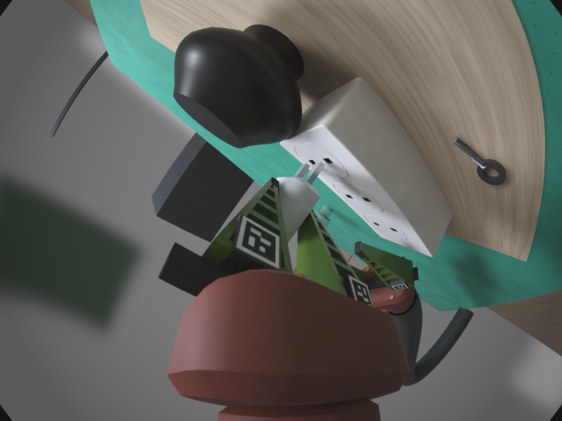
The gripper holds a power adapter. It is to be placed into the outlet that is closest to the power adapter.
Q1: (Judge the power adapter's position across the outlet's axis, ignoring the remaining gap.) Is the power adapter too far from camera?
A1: Yes
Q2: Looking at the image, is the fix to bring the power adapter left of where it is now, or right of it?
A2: The fix is to bring it right.
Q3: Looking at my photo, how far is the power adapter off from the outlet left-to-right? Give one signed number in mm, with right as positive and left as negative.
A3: -3 mm
